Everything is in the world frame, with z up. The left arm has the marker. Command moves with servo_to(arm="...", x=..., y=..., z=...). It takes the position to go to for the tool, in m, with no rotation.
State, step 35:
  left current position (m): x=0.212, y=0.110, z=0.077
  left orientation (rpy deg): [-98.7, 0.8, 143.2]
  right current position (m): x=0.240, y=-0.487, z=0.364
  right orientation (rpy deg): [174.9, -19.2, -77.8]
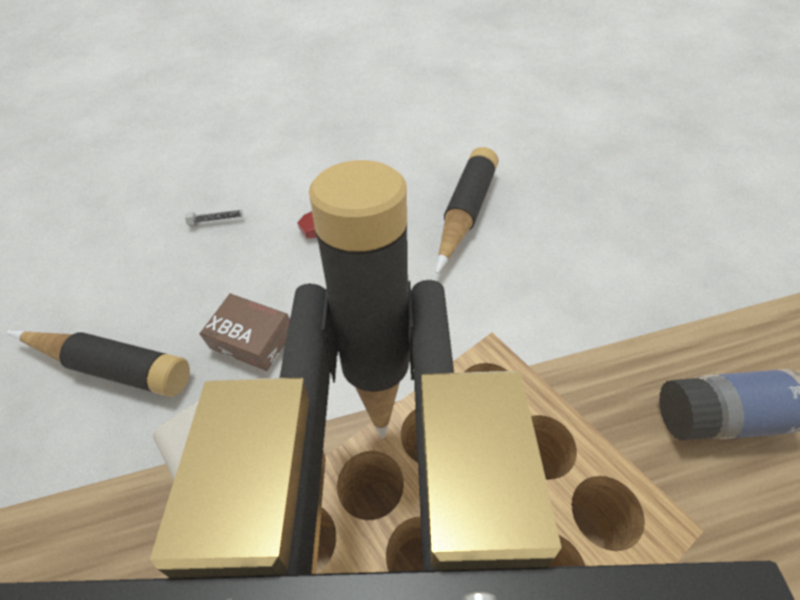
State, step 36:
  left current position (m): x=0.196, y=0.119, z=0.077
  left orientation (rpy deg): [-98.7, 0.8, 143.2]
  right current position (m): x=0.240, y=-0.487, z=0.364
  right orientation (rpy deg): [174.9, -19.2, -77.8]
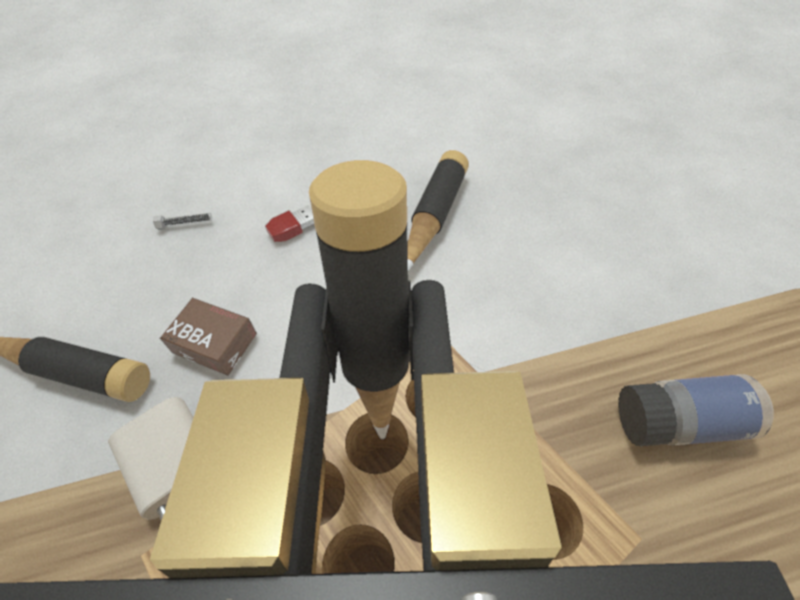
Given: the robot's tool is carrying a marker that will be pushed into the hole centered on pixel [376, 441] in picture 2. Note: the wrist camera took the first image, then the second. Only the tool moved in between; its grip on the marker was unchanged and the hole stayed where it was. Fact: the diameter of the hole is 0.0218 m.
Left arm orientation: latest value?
[-98.7, 0.8, 143.2]
